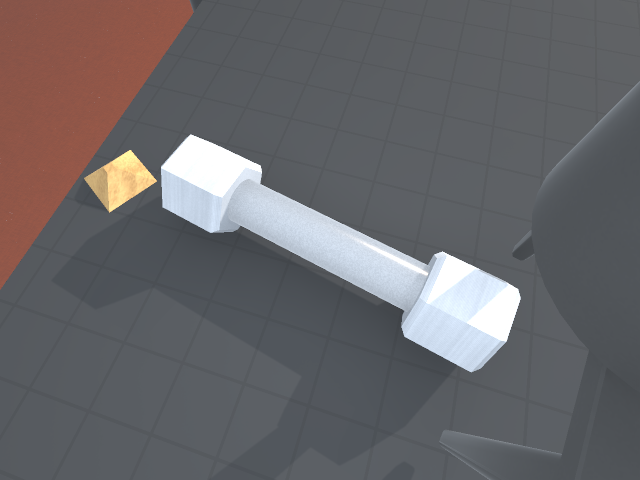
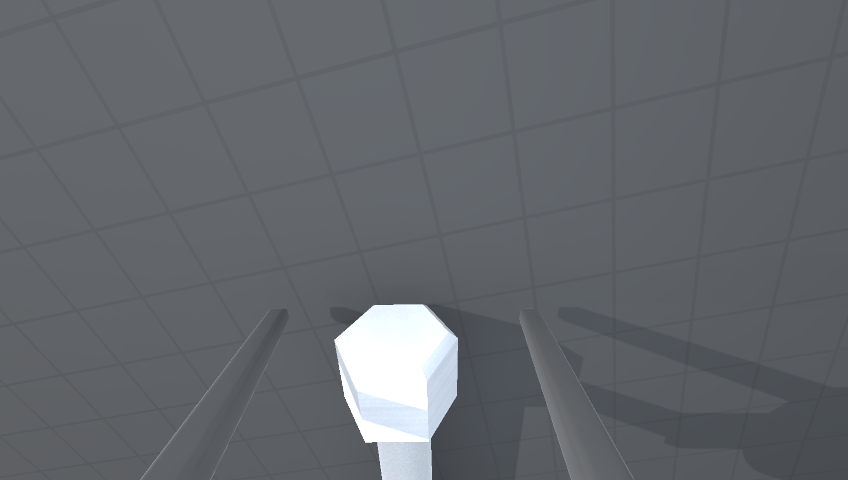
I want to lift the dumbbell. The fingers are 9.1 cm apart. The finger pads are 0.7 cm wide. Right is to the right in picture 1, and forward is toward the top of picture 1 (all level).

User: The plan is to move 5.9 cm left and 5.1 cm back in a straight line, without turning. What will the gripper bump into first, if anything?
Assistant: The dumbbell
